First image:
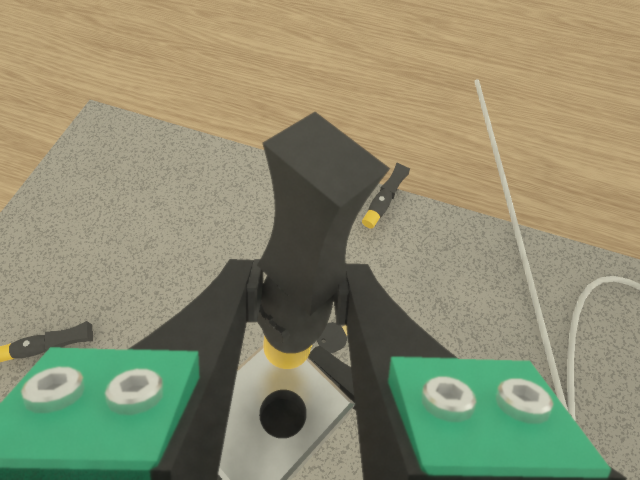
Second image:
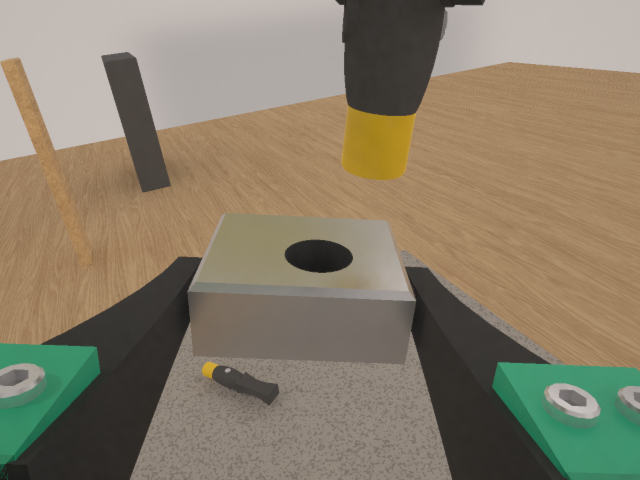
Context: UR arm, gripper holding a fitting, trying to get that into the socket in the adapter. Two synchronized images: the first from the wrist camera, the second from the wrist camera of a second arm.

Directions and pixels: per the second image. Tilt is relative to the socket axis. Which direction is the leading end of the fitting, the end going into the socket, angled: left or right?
left

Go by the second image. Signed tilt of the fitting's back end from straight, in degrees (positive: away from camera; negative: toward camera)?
-1.7°

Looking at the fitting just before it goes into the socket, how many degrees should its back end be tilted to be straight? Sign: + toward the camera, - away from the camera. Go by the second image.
-1.7°

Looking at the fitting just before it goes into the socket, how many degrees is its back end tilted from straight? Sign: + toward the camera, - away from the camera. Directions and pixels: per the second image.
+1.7°

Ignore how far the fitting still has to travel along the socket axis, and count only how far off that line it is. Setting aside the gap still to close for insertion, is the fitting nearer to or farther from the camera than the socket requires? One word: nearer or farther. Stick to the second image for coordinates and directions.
farther

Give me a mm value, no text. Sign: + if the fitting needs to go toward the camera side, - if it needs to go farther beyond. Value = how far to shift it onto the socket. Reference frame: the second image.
11

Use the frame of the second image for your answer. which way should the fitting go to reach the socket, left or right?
left
